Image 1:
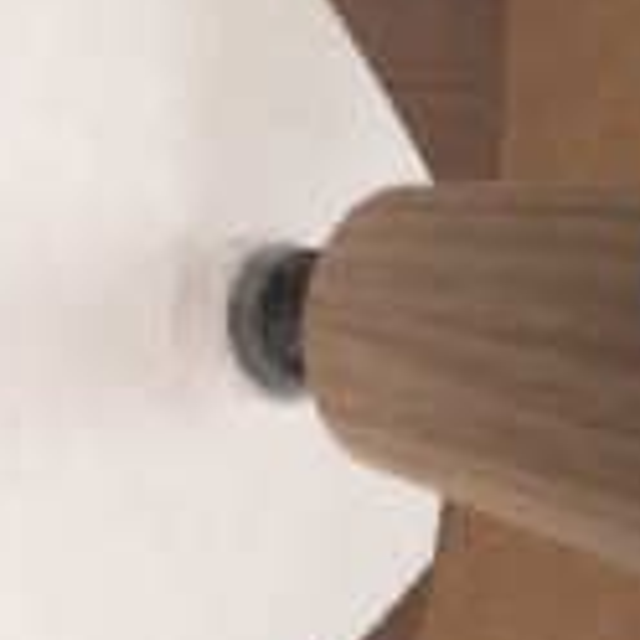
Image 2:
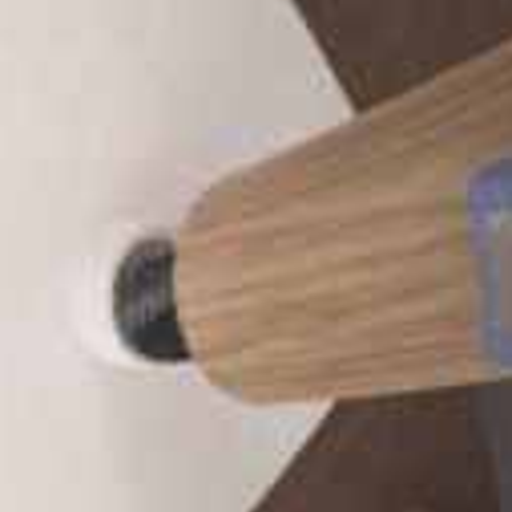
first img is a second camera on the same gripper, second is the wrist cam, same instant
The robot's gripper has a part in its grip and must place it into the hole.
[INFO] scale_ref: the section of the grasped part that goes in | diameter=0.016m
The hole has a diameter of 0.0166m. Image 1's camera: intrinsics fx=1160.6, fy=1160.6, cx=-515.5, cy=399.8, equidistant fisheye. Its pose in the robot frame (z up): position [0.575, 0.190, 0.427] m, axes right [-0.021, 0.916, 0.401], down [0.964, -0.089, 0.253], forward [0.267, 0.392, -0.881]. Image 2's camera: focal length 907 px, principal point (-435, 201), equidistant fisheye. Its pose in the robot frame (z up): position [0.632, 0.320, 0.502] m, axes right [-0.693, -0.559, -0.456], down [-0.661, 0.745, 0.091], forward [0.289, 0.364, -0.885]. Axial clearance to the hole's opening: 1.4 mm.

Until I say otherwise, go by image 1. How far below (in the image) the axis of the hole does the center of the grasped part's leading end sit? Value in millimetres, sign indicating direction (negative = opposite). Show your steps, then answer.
Tip at (305, 313), hole at (285, 321)
Gap along the axis ≈ 1.4 mm
Pushed straight in, it lands at (298, 314)
Its miss has a component of 6.2 px up in the image
Scale that way ≈ 8.48 px/mm
Offset = 6.2 / 8.48 = 0.7 mm
Answer: -0.7
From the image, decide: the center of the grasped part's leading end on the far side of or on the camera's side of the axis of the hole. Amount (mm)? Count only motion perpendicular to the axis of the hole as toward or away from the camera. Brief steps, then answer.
Image 1: tip at (305, 313), hole at (285, 321)
Image 2: tip at (162, 311), hole at (161, 294)
Let g be the gap along the axis, d the offset away from image 1's camera, and s the offset downward in image 1
s ≈ -0.7 mm
In image 1 it looks 2.7 mm out along the axis: 0.63 g + 0.78 d = 2.7
In image 2 it looks 0.4 mm out along the axis: 0.62 g - 0.42 d - 0.66 s = 0.4
Solving: g = 1.5 mm, d = 2.3 mm
Answer: 2.3 mm to the far side
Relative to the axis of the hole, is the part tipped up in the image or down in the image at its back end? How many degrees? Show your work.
Tip at (305, 313)
50 mm back along its center line: (592, 362)
If it were straight, that would be at (632, 279)
The difference has a component of 77.4 px down in the image
At about 12.2 px/mm, that's 77.4 / 12.2 = 6.3 mm
Its back end leans asin(6.3 / 50) = 7° that way, so its tip points up in the image
Answer: 7° down
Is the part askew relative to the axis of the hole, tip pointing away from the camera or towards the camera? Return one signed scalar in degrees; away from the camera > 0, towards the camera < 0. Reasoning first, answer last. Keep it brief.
If it were straight, the part would be seen about 40° from end-on
It's seen about 33° from end-on
Its back end leans 40 - 33 = 7° towards the camera, so its tip points away from the camera
Answer: 7
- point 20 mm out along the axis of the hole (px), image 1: (393, 311)
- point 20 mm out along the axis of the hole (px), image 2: (248, 300)
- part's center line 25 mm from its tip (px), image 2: (271, 284)
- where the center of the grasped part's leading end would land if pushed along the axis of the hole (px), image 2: (156, 310)
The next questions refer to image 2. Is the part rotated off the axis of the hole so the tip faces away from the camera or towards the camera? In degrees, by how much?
2° away
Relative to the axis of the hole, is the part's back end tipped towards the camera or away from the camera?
towards
